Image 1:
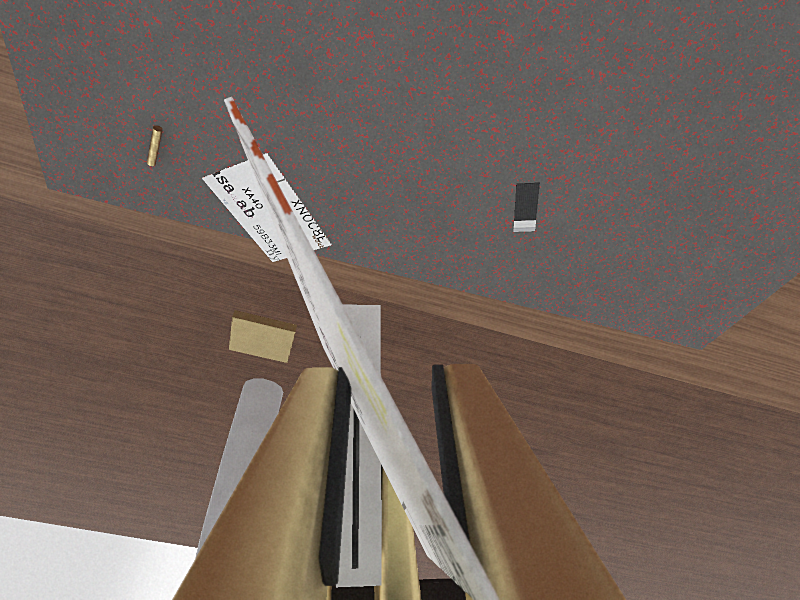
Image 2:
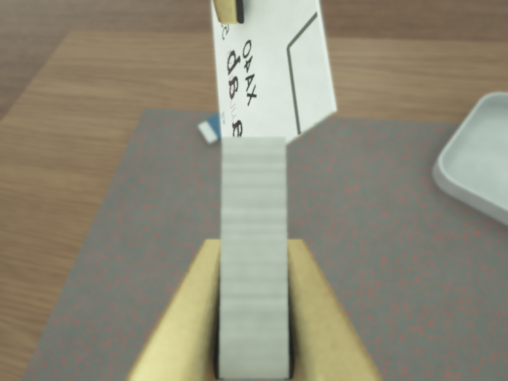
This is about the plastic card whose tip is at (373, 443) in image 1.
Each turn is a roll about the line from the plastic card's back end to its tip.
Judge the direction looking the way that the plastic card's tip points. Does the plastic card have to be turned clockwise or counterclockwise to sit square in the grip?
Clockwise
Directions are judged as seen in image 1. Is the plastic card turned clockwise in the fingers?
No
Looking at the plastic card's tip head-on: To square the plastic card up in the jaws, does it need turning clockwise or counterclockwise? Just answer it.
Counterclockwise
